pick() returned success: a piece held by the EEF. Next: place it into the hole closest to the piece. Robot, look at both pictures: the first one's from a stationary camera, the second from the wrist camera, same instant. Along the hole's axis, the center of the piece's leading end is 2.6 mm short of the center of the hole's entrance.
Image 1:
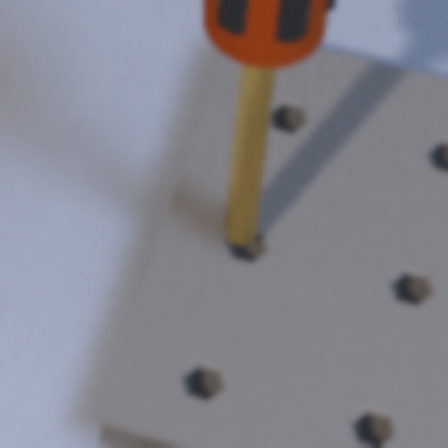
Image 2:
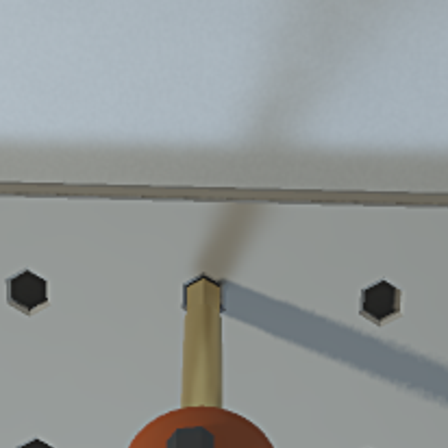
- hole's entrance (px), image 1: (246, 243)
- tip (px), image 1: (239, 233)
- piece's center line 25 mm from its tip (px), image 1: (250, 141)
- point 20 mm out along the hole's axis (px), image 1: (246, 174)
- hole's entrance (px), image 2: (204, 297)
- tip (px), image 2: (203, 295)
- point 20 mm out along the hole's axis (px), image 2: (196, 345)
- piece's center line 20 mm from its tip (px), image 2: (202, 351)
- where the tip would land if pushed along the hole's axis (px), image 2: (204, 289)
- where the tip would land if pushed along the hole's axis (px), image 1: (239, 242)

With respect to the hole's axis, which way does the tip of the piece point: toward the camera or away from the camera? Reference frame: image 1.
toward

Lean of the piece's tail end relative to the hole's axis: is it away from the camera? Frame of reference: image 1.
yes

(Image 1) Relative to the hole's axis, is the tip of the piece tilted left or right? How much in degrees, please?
left, 4 degrees
